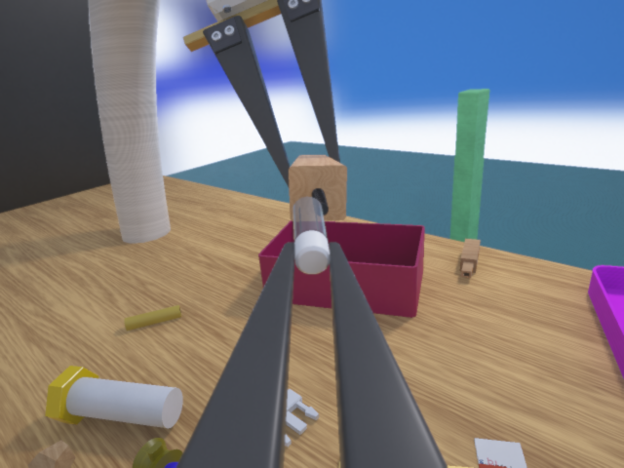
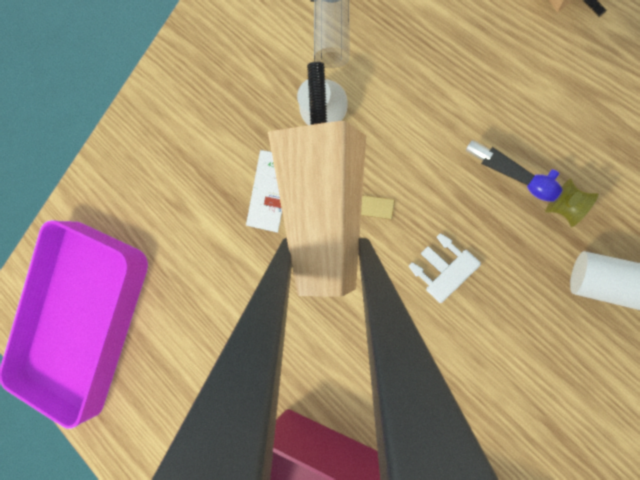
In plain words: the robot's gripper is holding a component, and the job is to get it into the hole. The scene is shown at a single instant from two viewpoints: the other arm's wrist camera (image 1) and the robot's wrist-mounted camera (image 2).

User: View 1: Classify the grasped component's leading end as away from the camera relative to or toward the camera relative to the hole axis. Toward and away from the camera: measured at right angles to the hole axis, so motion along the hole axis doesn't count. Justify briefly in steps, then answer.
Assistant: View 1: leading end at [321, 209], hole at [307, 209]
View 2: leading end at [315, 64], hole at [331, 58]
Let g be the gap along the axis, d the offset away from view 1's camera, and s the offset to the right in view 1
s ≈ 5.6 mm
In view 1 it looks -0.6 mm out along the axis: 0.49 g - 0.87 d + 0.03 s = -0.6
In view 2 it looks 1.9 mm out along the axis: 0.84 g + 0.53 d + 0.12 s = 1.9
Solving: g = 0.7 mm, d = 1.3 mm
Final answer: away
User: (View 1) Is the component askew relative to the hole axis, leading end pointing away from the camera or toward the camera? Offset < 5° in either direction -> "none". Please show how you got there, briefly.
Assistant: Leading end at [321, 209]
50 mm back along its center line: [314, 179]
If it were straight, that would be at [313, 160]
The difference has a component of 18.1 px away from the camera
At about 1.83 px/mm, that's 18.1 / 1.83 = 9.9 mm
Its rear end leans asin(9.9 / 50) = 11° that way, so its leading end points toward the camera
Final answer: toward
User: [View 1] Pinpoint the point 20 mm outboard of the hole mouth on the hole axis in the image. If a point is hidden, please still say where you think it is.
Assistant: [304, 187]
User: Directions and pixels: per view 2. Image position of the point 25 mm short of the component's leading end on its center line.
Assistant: [319, 141]
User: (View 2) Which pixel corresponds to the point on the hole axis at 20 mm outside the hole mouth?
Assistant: [331, 116]
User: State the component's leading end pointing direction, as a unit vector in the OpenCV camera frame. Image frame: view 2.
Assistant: [-0.05, -1.00, -0.02]
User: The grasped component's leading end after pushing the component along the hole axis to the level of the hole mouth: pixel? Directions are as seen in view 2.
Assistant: [315, 62]
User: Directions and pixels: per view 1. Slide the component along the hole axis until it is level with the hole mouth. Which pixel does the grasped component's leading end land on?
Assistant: [321, 210]
